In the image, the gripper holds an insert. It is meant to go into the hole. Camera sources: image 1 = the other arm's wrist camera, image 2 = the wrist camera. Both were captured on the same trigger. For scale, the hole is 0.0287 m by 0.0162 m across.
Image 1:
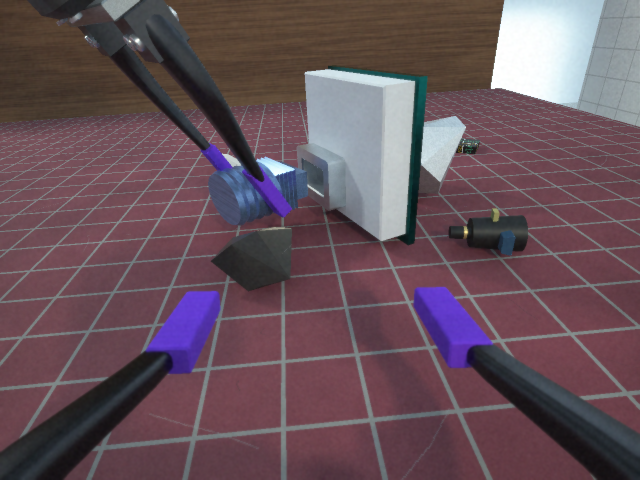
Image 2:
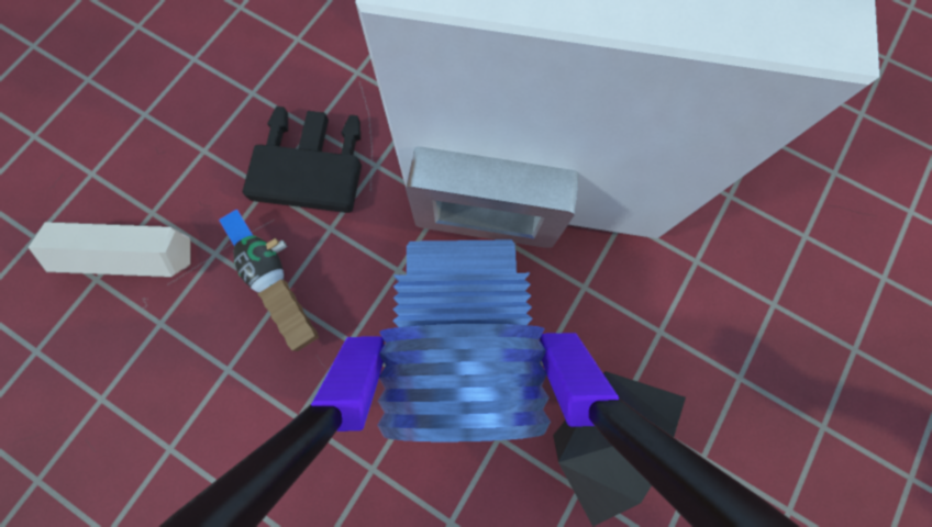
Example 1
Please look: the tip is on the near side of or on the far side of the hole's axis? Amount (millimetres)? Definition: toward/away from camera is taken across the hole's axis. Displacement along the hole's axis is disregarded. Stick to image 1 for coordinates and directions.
5.5 mm to the far side
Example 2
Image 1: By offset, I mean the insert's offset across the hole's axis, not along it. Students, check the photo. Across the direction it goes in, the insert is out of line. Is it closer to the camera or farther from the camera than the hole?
Farther
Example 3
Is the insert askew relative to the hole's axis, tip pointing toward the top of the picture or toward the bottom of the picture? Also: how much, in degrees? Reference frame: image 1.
4° up
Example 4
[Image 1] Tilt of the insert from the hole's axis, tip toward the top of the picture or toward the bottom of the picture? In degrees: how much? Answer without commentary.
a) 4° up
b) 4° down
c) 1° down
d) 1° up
a
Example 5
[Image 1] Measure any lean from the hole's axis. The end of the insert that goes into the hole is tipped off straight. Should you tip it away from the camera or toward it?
toward
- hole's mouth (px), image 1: [312, 177]
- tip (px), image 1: [294, 177]
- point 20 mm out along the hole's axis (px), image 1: [283, 183]
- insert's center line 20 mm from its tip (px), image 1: [267, 186]
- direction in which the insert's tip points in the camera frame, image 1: [0.79, -0.33, 0.51]
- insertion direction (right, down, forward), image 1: [0.89, -0.26, 0.37]
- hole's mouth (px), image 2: [486, 220]
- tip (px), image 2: [460, 249]
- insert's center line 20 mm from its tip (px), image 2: [461, 320]
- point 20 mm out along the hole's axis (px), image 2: [475, 288]
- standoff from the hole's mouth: 9.5 mm
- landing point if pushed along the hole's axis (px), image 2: [466, 217]
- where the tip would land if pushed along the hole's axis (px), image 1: [308, 174]
